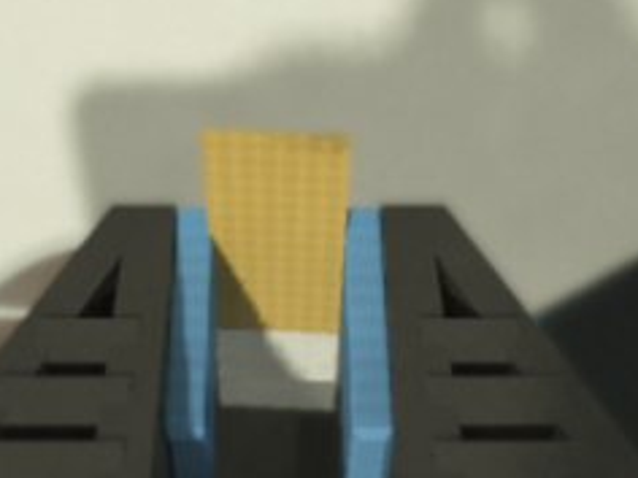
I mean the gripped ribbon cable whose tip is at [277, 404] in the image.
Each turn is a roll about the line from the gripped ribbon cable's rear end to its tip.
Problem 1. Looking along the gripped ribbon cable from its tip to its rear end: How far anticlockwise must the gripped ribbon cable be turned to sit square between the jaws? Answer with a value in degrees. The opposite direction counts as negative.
-3.6
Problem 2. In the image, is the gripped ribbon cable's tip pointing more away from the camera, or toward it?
Away
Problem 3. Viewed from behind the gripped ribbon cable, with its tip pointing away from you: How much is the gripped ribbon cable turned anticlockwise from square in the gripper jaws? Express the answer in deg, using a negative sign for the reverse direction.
-3.6
